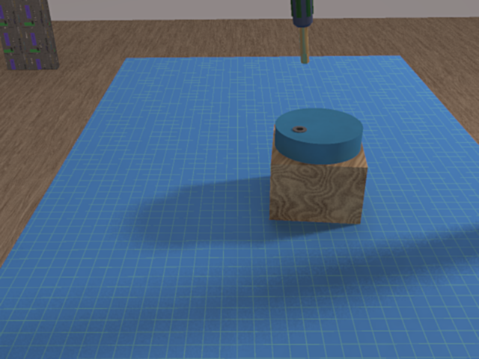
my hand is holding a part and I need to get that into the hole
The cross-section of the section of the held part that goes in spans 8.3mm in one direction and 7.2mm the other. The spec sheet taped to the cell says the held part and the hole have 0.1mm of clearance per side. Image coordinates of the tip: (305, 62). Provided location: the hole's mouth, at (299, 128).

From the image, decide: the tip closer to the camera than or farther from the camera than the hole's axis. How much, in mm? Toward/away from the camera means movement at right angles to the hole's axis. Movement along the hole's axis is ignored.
Hard to tell from this view: somewhere between 7 mm closer and 4 mm farther. A closer look or another angle would help.

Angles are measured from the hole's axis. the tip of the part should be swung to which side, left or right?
left

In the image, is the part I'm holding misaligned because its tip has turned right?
Yes

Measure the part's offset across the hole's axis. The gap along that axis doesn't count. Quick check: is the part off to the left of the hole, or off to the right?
It's off to the right.

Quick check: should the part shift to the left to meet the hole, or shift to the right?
It should shift to the left.

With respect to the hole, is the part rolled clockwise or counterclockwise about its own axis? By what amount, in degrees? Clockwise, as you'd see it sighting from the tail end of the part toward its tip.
Hard to tell from this view: somewhere between 15.0 degrees clockwise and 39.0 degrees counterclockwise. I'd look again from closer, or from another side.
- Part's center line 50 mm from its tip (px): (302, 10)
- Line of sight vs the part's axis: 70.4 degrees
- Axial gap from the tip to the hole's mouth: 70 mm
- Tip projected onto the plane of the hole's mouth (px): (301, 129)
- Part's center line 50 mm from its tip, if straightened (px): (308, 9)
